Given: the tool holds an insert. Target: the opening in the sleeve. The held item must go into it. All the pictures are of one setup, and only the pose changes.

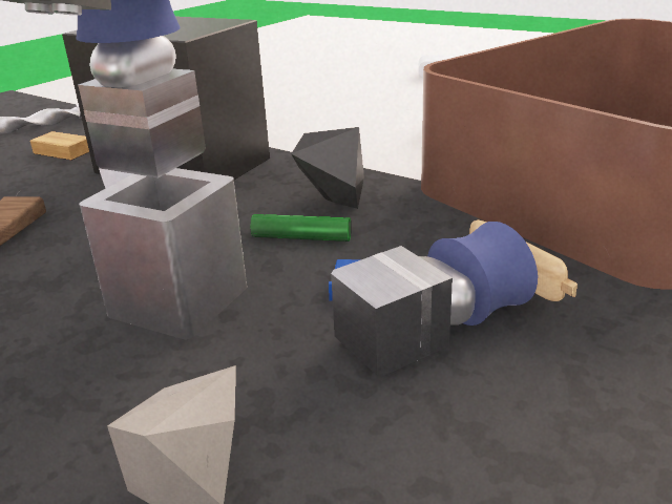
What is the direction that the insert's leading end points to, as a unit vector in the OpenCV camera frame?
[0.05, 0.88, 0.47]

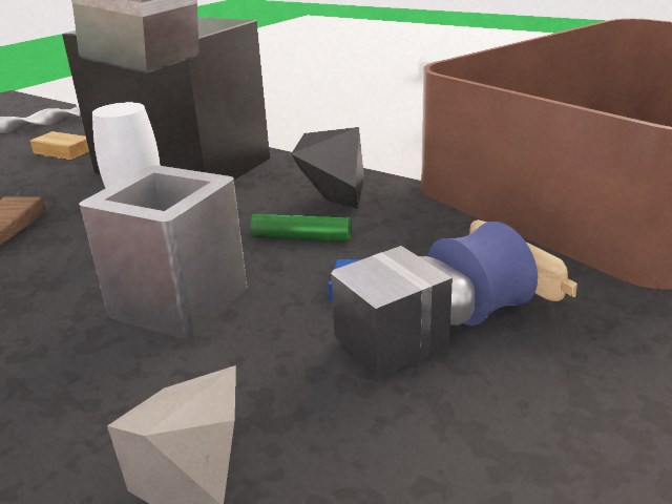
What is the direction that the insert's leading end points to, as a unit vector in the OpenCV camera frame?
[-0.07, 0.85, 0.51]

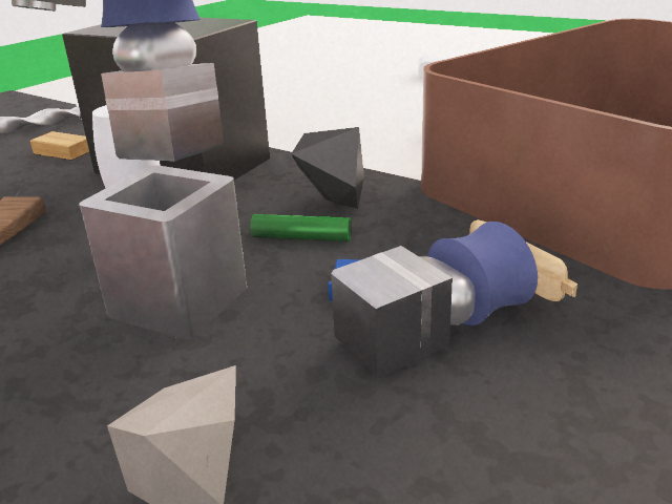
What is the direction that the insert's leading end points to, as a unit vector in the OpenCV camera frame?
[0.08, 0.95, 0.32]

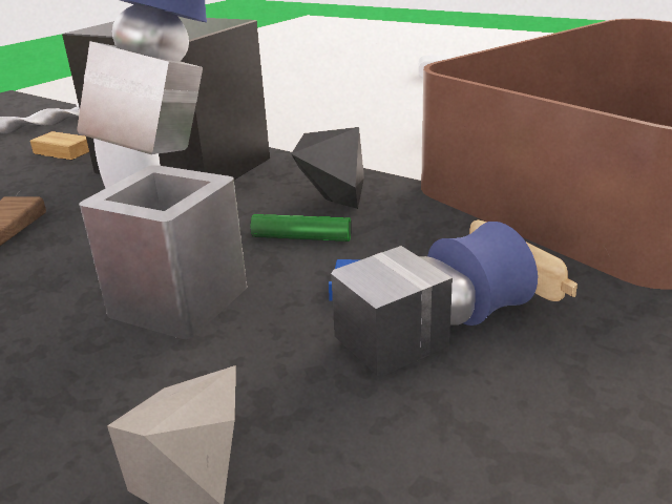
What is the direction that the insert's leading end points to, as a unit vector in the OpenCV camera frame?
[-0.24, 0.94, 0.24]

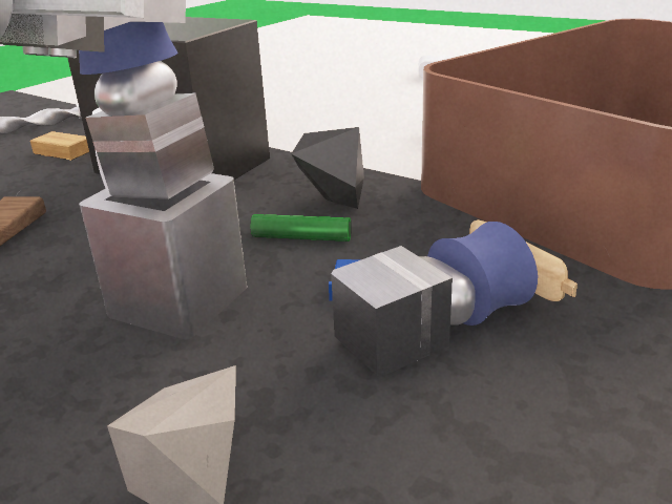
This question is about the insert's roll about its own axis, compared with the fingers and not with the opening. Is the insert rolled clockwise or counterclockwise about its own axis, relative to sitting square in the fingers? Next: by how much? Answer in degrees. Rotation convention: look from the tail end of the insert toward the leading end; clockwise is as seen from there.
0°
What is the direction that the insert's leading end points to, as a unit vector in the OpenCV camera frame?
[0.16, 0.90, 0.41]

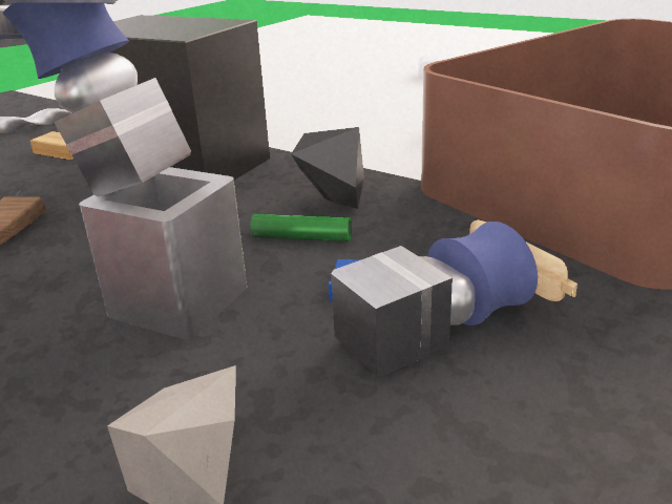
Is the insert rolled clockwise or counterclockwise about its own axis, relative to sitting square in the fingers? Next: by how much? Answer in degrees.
0°
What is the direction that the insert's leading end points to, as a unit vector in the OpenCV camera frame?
[0.38, 0.87, 0.30]

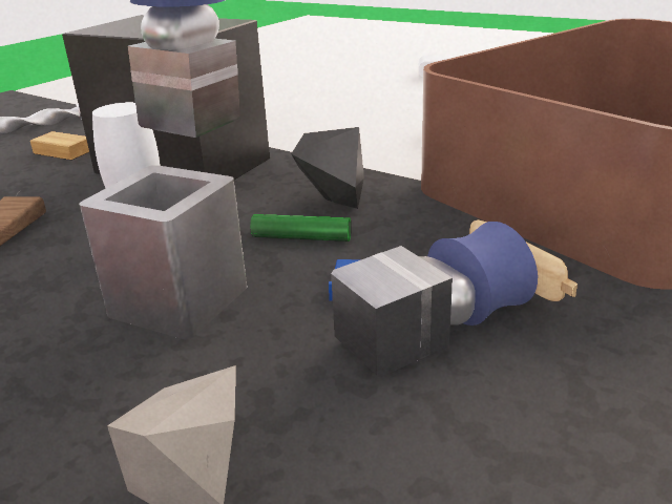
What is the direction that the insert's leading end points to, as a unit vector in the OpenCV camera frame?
[0.00, 0.89, 0.46]

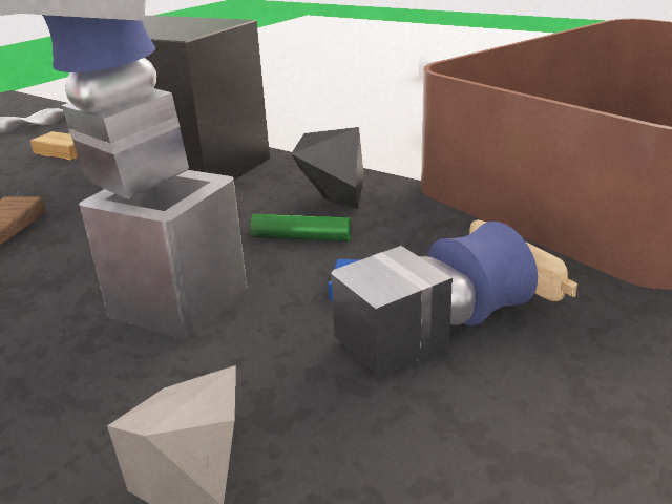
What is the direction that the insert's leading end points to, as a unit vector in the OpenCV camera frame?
[0.10, 0.85, 0.52]
